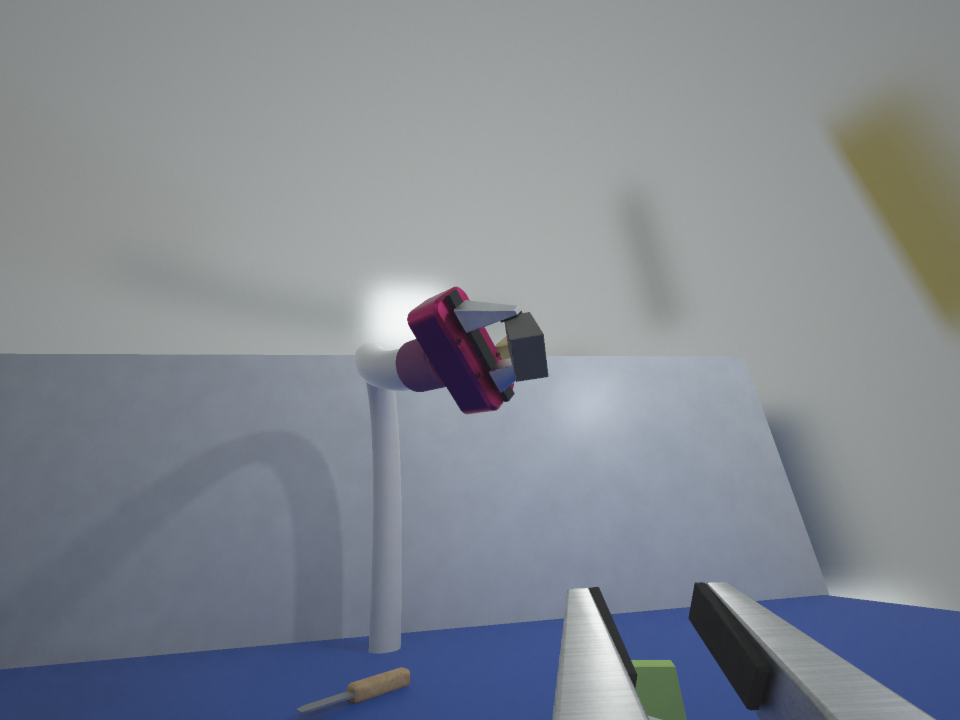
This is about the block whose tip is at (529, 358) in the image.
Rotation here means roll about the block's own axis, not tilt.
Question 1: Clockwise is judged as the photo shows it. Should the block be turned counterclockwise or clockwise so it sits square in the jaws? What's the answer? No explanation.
Counterclockwise
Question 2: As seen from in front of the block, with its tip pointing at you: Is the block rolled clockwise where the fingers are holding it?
Yes
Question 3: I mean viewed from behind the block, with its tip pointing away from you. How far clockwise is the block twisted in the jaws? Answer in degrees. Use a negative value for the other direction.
-19
